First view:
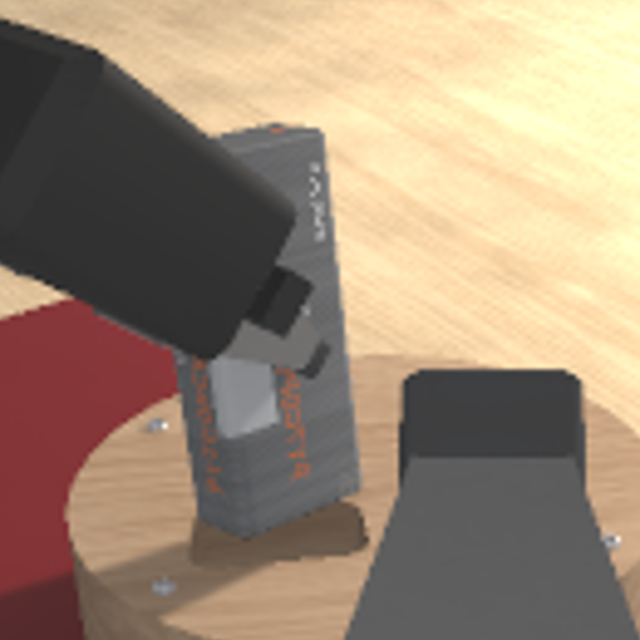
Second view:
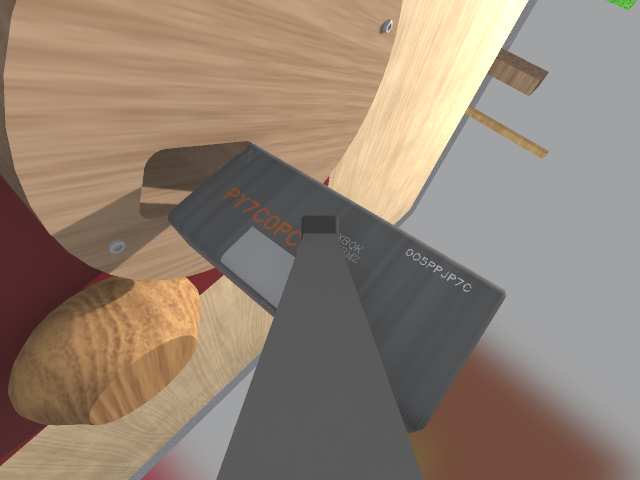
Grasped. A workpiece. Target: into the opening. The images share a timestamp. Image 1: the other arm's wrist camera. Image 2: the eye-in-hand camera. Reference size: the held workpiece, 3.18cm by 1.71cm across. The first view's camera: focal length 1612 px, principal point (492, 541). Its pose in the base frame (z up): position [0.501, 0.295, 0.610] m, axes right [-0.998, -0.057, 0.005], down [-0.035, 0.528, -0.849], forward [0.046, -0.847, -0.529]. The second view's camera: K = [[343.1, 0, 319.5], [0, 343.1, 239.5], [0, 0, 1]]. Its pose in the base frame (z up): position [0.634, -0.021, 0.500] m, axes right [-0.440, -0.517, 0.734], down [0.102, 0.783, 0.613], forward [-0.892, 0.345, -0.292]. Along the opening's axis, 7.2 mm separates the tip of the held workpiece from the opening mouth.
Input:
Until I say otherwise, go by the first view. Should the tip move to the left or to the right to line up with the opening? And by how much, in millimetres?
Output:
left, 1 mm
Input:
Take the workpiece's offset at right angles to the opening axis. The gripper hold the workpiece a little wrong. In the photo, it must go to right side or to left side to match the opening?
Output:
Left side
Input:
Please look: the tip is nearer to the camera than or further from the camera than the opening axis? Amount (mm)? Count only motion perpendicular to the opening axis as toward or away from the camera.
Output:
nearer, 1 mm
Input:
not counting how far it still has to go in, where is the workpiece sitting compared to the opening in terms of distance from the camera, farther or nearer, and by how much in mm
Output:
nearer, 1 mm
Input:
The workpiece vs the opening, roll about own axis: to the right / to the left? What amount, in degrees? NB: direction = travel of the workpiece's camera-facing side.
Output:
right, 35°
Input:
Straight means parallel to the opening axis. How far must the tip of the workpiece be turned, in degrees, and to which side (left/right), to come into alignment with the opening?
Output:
3 degrees, left
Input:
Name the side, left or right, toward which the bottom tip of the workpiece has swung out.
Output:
right
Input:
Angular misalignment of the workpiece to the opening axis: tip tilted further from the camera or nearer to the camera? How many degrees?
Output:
nearer, 8°
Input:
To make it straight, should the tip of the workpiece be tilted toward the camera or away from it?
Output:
The tip should be tilted 8° away from the camera.
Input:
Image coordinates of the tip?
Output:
(282, 505)
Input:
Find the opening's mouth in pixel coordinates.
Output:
(277, 533)
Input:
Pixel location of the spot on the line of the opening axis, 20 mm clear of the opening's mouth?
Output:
(270, 448)
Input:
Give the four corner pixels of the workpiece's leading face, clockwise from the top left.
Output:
(198, 521), (314, 474), (363, 490), (247, 540)
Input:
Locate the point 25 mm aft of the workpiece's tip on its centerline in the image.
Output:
(266, 388)
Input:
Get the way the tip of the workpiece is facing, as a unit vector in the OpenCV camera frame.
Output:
[0.07, 0.91, 0.41]
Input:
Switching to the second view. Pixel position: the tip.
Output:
(221, 194)
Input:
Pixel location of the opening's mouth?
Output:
(202, 178)
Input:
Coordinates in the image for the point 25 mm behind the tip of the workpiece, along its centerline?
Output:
(284, 239)
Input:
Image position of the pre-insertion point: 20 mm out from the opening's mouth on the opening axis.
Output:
(249, 219)
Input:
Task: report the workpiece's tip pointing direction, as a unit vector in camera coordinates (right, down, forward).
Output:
[-0.76, -0.51, 0.41]
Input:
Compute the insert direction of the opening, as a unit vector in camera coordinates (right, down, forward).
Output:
[-0.73, -0.61, 0.29]
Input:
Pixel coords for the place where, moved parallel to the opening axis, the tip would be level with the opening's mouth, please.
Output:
(205, 180)
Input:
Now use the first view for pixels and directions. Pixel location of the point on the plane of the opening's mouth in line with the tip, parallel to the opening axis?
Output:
(284, 536)
